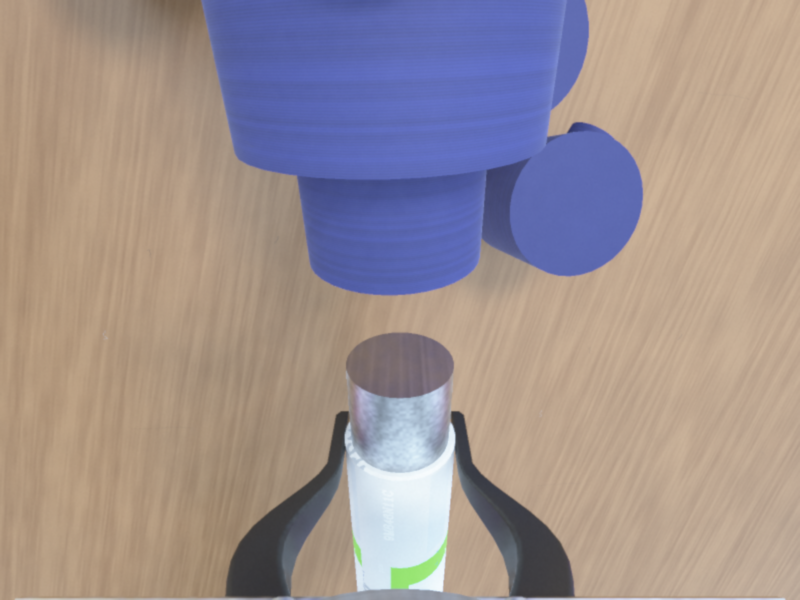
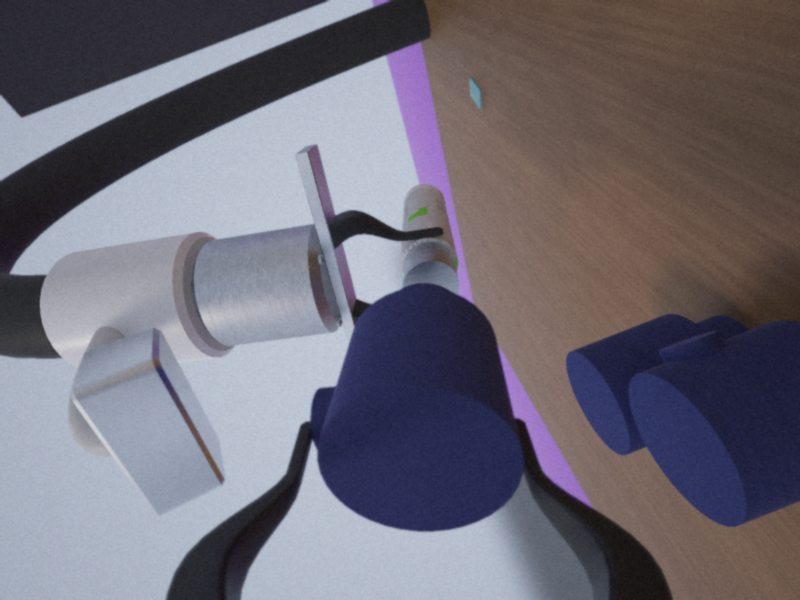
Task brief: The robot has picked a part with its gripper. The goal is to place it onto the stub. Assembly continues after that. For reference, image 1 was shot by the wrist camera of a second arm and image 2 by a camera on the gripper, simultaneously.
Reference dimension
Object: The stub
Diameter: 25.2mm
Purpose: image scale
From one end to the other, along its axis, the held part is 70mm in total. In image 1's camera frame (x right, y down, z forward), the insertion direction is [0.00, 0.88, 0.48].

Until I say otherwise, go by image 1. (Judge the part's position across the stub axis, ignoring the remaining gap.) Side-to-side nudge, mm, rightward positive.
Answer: 1.1 mm
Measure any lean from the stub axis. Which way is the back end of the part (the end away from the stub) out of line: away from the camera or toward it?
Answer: Toward it
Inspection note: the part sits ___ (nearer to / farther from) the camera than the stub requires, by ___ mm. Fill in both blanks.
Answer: Nearer to, 3.7 mm
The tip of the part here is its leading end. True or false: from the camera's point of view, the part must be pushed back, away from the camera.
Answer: True
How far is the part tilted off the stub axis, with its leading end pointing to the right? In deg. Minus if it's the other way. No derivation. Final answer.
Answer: 1.5
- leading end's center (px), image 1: (394, 253)
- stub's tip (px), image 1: (400, 361)
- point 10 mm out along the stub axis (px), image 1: (400, 325)
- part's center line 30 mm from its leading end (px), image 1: (388, 80)
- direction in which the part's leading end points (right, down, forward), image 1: [0.03, 0.86, 0.52]
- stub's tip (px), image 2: (431, 286)
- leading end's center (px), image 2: (424, 320)
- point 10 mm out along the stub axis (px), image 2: (432, 297)
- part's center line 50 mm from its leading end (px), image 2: (420, 410)
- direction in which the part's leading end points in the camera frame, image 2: [0.07, -0.47, 0.88]
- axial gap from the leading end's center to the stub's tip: 28.7 mm
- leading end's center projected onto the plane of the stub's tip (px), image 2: (422, 286)
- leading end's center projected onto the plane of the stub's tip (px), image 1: (395, 371)
